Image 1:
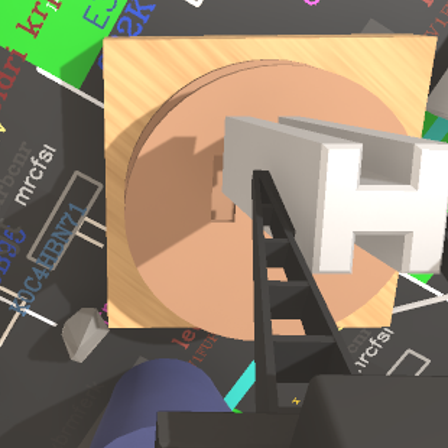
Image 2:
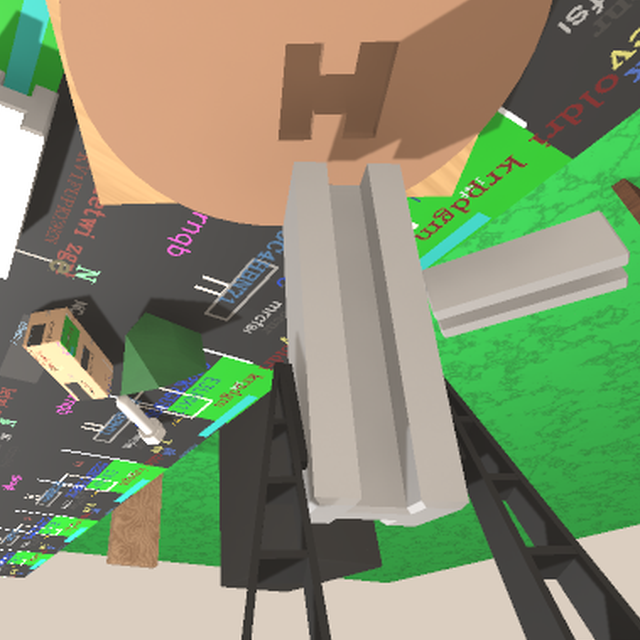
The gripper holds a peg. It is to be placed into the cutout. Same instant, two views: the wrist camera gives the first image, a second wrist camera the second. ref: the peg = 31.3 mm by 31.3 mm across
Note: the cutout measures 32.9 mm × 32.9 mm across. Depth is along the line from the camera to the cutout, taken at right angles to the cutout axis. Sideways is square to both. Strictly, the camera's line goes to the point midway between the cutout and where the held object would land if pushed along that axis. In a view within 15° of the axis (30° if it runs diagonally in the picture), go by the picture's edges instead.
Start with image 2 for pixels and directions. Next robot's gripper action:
Tilt the peg's rear end 5.2 degrees to the right and 6.2 degrees toward the viewer, pivoting on its leading end. Shift the peg 7.0 mm to the right and 21.7 mm toward the viewer. Then push it straight in.
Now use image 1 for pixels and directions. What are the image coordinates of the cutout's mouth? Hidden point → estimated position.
(247, 189)
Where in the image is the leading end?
(260, 154)
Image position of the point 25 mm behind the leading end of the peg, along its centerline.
(281, 163)
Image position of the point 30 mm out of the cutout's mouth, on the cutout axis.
(264, 213)
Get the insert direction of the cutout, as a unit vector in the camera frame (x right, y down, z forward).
[0.01, -0.30, 0.95]
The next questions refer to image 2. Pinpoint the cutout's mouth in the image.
(334, 94)
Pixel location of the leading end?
(336, 195)
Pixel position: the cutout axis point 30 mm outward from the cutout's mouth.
(350, 153)
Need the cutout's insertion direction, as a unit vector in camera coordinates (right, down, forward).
[-0.01, -0.78, 0.62]
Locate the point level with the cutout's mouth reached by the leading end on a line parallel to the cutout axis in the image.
(326, 154)
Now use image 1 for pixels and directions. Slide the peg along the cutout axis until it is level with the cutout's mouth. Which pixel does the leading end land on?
(248, 141)
